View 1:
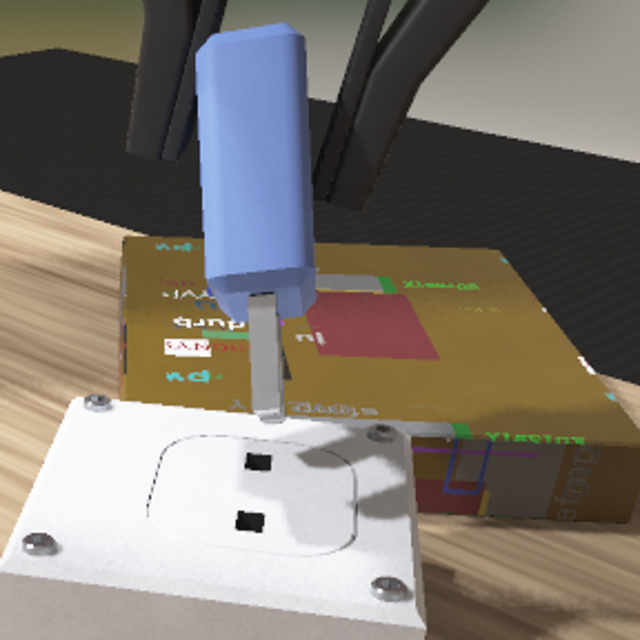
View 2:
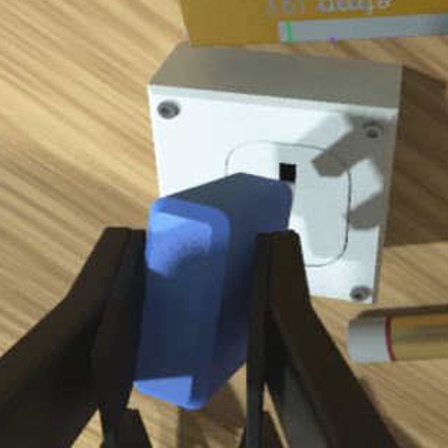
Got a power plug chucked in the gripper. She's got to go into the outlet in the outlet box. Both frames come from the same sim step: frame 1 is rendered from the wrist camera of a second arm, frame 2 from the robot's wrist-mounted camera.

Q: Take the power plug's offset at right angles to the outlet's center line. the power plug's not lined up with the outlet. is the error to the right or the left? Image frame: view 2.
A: to the right
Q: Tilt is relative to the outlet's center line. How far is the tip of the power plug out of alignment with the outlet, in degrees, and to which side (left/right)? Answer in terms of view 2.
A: 16 degrees, right
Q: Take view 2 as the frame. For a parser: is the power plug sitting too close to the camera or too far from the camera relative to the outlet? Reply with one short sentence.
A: It is too close to the camera.
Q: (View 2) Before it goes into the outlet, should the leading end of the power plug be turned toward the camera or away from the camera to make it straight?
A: toward
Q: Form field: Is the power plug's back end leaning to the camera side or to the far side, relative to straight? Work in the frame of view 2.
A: The back end leans 25° to the camera side.
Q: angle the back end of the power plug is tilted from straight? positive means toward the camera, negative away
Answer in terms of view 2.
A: +25°
